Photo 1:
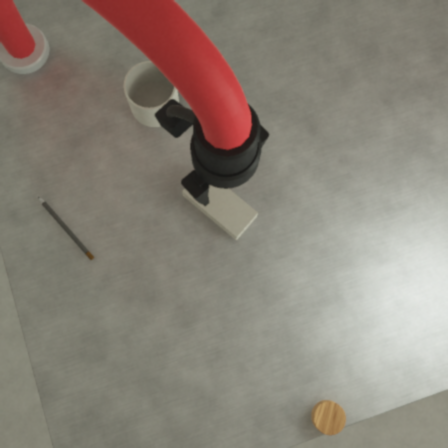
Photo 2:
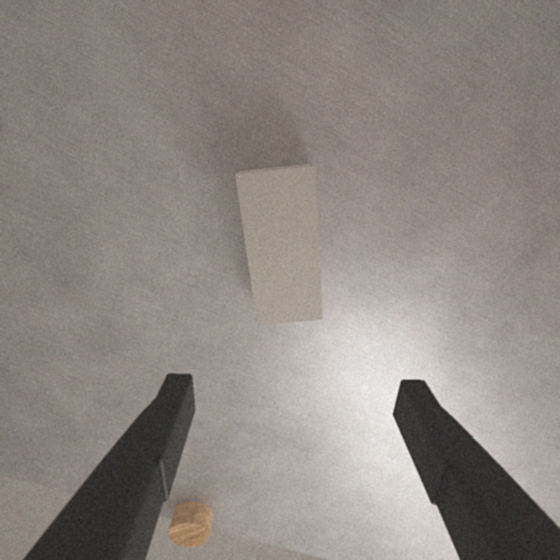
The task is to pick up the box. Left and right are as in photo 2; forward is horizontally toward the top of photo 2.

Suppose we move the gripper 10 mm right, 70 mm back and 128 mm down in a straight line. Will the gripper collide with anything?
No.
